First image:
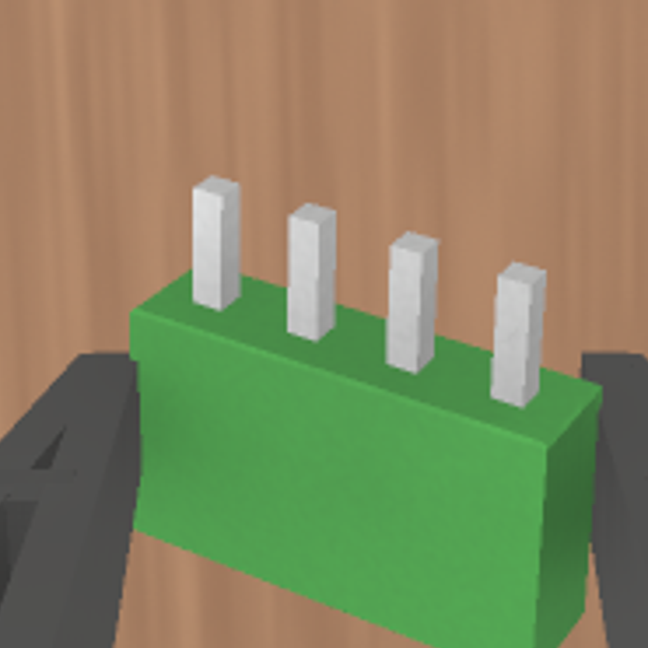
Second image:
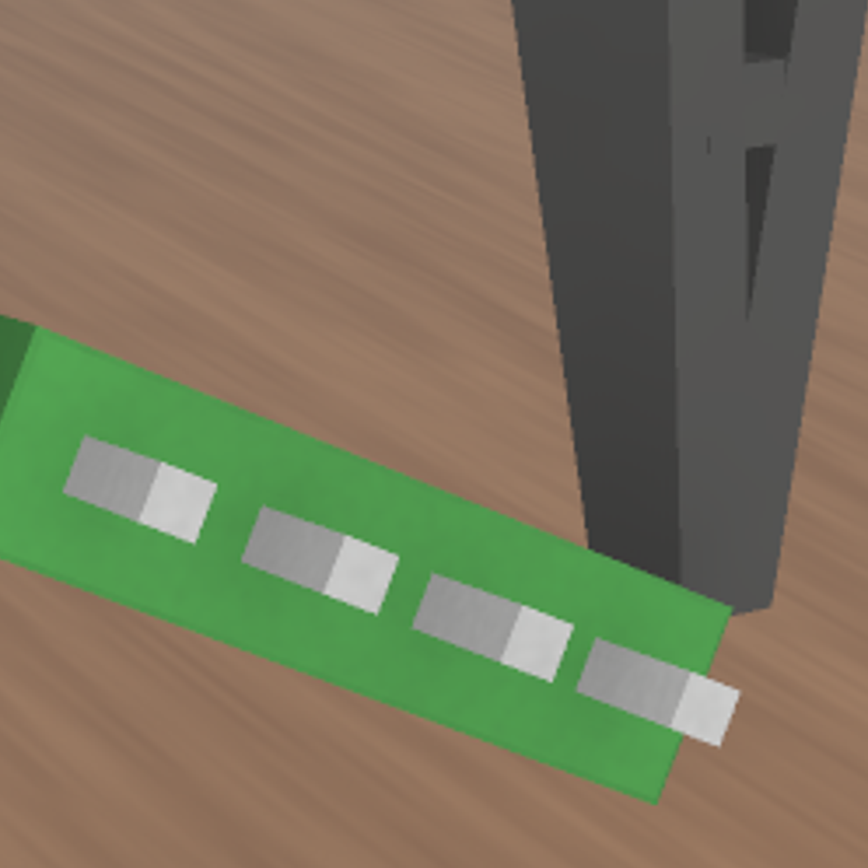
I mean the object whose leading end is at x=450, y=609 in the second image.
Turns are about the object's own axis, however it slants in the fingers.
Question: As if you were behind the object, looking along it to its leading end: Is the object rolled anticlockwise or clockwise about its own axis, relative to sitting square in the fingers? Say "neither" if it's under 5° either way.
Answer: anticlockwise
